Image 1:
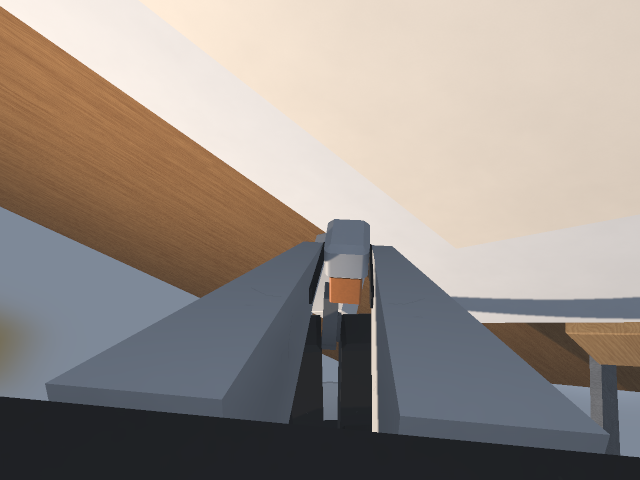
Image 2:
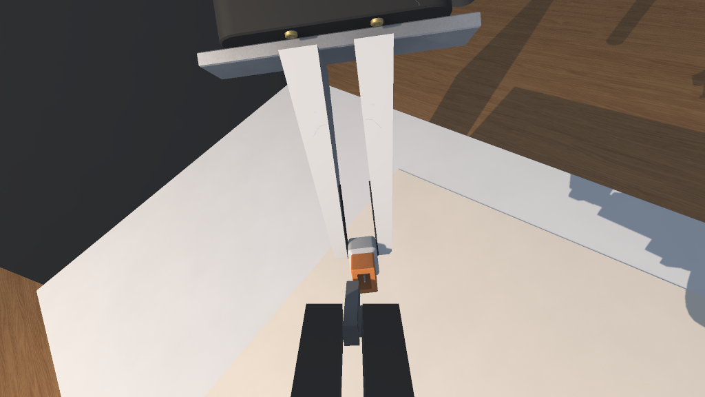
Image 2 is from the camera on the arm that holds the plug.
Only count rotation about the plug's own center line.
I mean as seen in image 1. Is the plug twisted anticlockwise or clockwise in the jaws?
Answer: clockwise

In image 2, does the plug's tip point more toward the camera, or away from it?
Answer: away

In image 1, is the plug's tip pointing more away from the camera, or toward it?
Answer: toward
